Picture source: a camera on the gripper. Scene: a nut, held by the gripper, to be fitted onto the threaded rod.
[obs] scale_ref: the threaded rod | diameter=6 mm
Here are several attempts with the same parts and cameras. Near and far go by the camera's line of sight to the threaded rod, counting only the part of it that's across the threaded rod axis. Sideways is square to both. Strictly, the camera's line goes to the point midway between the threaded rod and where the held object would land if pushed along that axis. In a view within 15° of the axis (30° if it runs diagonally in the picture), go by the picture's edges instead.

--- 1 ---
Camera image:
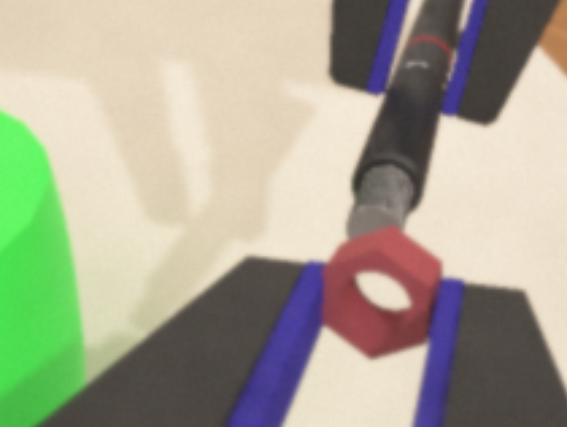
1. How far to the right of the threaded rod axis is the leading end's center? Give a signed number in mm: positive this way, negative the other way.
3
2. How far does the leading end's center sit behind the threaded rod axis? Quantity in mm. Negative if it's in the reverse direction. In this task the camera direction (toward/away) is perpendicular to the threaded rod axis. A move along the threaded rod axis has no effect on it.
-1
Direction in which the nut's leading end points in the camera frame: [0.22, -0.31, 0.92]

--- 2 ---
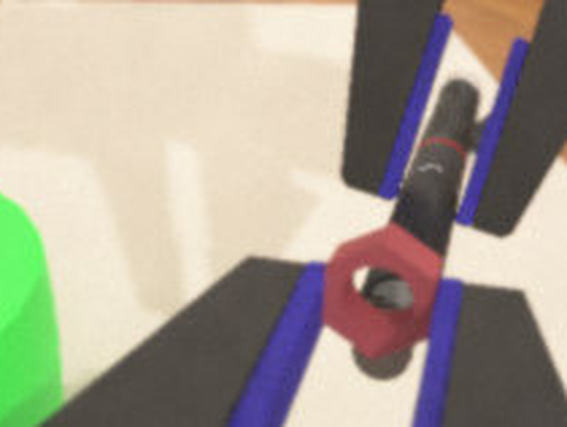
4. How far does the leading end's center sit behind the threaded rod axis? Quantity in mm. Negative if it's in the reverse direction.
-8
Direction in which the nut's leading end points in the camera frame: [0.15, -0.22, 0.96]

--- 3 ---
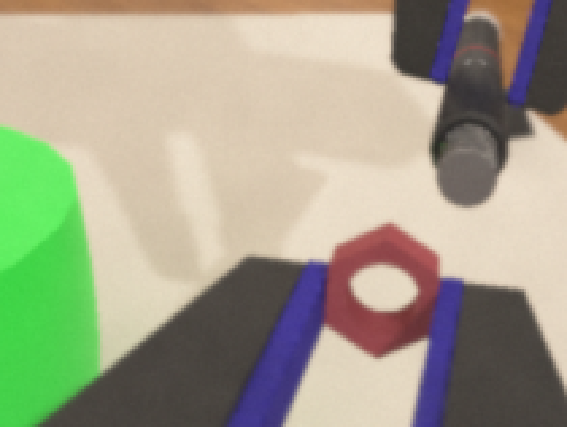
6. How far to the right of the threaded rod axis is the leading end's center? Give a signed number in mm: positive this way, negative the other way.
-6
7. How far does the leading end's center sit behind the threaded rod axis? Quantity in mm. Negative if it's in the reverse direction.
10
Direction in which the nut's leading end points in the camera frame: [0.01, -0.19, 0.98]

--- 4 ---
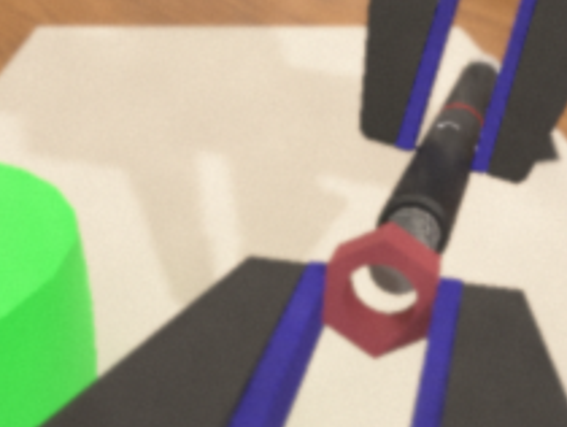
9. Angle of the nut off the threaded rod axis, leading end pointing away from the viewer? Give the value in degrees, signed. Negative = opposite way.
1.2
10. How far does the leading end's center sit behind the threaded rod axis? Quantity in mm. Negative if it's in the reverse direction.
-1
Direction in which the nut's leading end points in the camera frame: [0.09, -0.19, 0.98]

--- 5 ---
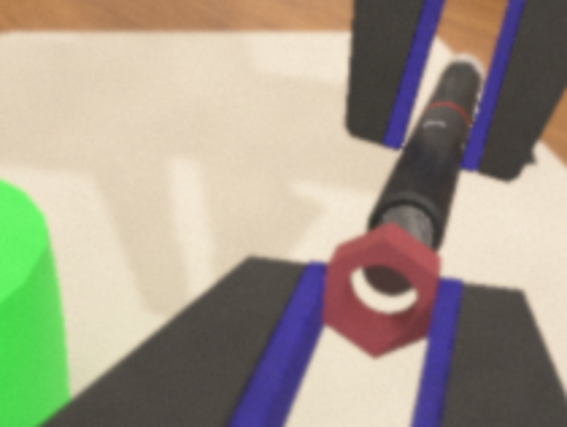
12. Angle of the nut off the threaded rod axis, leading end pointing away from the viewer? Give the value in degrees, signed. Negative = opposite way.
0.0
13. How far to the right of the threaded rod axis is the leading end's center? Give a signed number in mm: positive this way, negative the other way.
0
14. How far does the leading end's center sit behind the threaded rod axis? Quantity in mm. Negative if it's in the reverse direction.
0
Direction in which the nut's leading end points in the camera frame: [0.09, -0.19, 0.98]

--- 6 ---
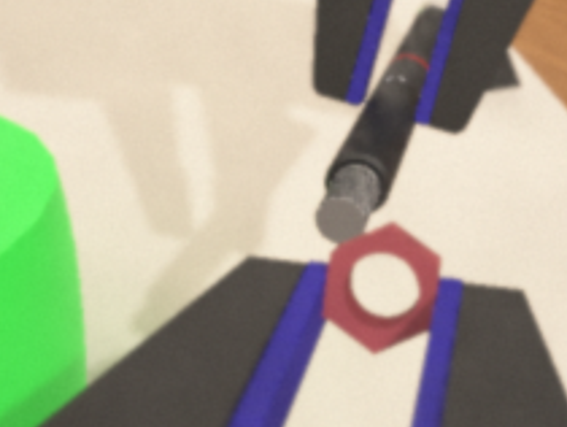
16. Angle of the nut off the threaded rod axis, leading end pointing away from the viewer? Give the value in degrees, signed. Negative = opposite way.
16.9
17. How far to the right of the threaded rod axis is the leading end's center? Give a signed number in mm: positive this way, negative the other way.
7
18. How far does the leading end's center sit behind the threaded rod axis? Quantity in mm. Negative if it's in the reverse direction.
-6
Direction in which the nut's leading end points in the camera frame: [0.05, 0.01, 1.00]

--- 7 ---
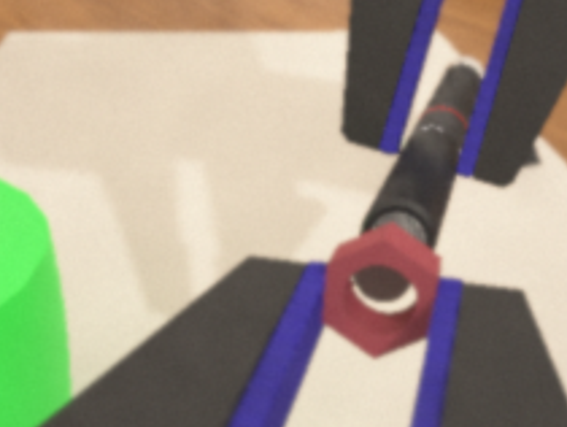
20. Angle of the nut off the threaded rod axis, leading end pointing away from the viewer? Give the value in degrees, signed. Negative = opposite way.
0.3
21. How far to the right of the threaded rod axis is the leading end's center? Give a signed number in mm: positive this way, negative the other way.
1
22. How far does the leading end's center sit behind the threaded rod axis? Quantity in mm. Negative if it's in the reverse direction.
-1
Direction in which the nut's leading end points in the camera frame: [0.09, -0.19, 0.98]
